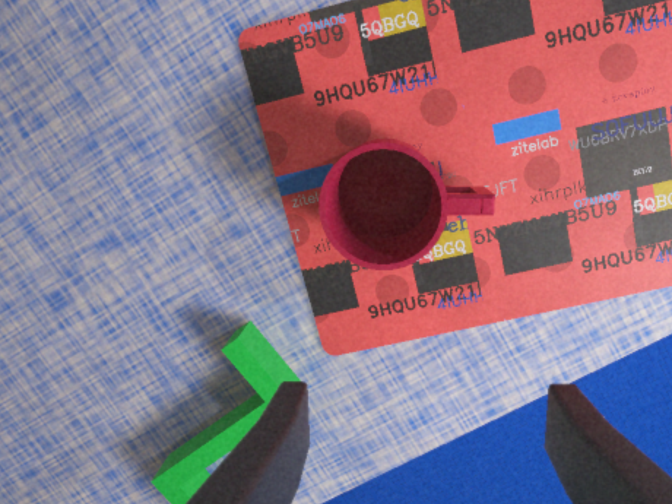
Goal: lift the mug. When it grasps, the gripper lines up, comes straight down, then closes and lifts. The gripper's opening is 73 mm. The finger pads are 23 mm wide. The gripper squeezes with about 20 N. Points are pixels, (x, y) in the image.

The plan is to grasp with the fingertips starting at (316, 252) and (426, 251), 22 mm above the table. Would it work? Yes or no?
No
